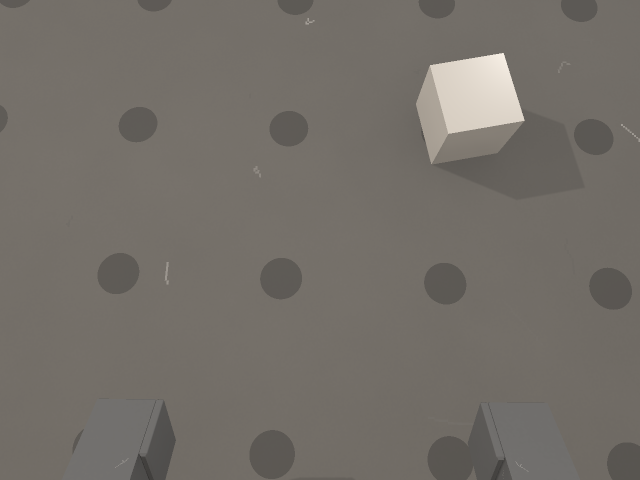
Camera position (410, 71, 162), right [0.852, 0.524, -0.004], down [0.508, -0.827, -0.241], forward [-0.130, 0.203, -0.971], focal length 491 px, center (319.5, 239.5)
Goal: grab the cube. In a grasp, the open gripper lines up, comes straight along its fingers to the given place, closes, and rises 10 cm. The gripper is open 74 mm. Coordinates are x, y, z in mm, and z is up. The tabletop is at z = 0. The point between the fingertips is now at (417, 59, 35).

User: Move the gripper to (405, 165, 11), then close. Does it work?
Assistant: Yes

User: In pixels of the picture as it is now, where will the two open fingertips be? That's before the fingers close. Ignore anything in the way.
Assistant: (346, 109) and (565, 110)
